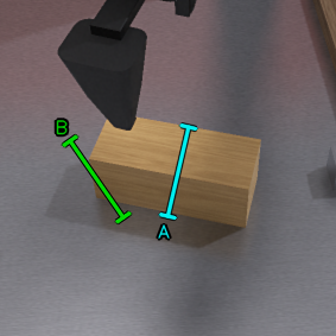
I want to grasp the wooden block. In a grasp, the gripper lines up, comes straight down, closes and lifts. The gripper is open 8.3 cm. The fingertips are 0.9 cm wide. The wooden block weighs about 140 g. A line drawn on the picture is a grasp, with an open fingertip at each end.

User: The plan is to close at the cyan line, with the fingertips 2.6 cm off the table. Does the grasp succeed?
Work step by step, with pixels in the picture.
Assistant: Open fingertips: (167, 216) and (188, 127)
Way in: clear.
The fingers overlap it by 2.0 cm from their tips.
Width at the pads: 4.5 cm
Once gripped, the pads press on it about 5° from head-on.
Weight: about 140 g
Center of mass: (176, 169), 0.2 cm horizontally from the middle of where it's gripped
The pads can hold that.
Answer: Yes
